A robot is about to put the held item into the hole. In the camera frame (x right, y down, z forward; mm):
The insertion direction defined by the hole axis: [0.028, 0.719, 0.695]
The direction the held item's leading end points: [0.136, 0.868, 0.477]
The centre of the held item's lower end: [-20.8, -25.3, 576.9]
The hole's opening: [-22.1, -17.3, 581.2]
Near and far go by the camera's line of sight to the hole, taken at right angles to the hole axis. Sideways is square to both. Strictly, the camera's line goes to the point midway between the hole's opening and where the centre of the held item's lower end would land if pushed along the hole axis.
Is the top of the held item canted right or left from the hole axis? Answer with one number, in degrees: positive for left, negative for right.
5
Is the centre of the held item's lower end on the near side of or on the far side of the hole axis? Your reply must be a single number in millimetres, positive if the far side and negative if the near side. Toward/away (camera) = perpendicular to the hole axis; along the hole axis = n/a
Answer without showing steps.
2.3
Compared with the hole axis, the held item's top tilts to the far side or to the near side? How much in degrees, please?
far side, 16 degrees
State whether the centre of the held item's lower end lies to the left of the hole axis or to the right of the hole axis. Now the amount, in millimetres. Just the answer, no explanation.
right, 1.7 mm
